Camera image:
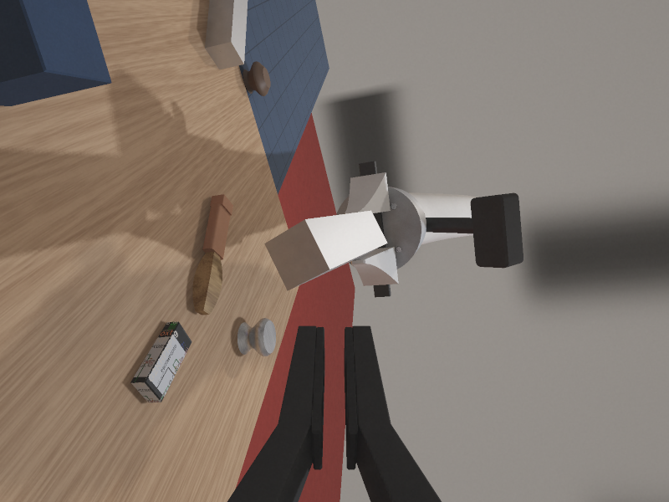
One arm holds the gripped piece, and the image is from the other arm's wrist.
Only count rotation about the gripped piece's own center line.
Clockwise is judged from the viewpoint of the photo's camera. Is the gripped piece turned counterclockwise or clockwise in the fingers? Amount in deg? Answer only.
21° counterclockwise
